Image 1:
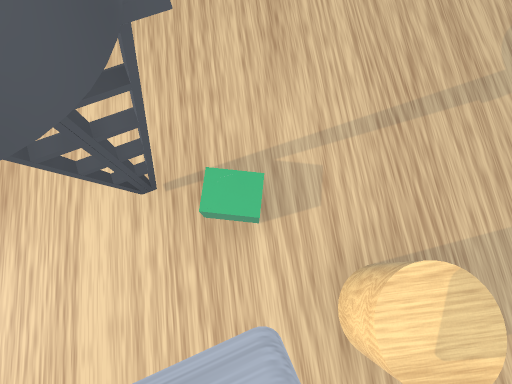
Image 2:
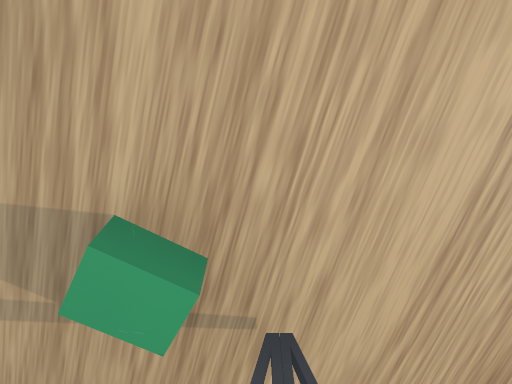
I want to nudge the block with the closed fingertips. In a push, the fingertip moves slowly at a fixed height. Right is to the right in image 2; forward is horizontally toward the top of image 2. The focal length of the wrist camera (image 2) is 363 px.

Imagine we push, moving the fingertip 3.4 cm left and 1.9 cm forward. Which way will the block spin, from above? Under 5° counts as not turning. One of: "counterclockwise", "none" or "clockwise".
none

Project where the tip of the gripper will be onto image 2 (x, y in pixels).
(178, 294)

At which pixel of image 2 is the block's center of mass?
(138, 284)

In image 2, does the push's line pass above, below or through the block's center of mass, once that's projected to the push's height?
Through it
